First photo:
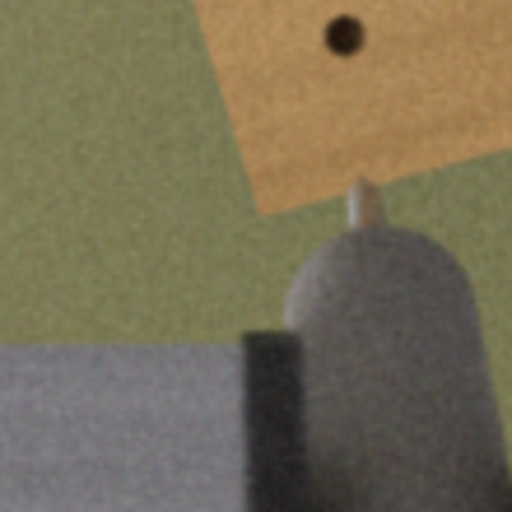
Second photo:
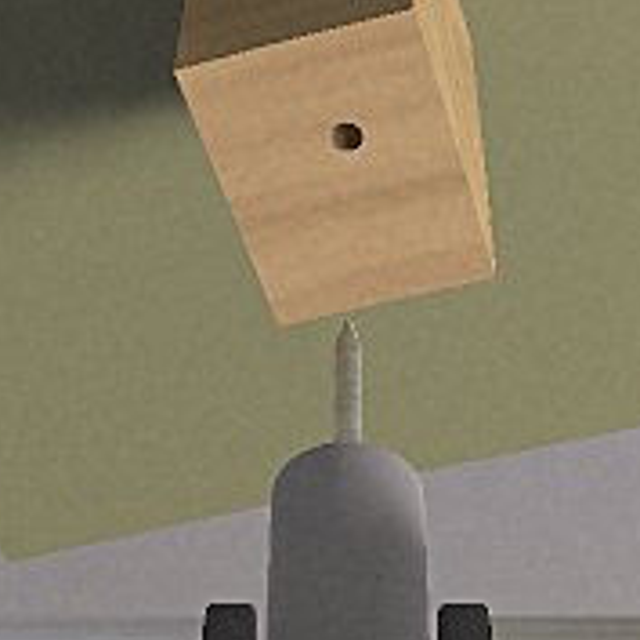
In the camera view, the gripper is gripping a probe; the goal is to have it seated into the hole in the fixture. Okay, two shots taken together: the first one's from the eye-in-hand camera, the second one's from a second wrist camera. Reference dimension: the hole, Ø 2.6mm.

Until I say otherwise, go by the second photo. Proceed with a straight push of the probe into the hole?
Yes. It's lined up and straight, so guide it straight in.
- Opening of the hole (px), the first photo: (344, 36)
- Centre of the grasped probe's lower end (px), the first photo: (362, 178)
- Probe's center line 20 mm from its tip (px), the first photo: (384, 343)
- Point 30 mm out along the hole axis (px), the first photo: (372, 240)
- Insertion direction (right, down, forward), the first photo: [0.00, -0.18, 0.98]
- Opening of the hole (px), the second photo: (346, 137)
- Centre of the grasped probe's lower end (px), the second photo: (347, 321)
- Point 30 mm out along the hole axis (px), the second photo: (346, 391)
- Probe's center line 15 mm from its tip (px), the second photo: (347, 474)
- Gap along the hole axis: 22.4 mm
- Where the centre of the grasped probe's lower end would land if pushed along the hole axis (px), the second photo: (347, 140)
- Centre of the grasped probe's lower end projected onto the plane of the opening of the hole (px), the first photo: (342, 32)
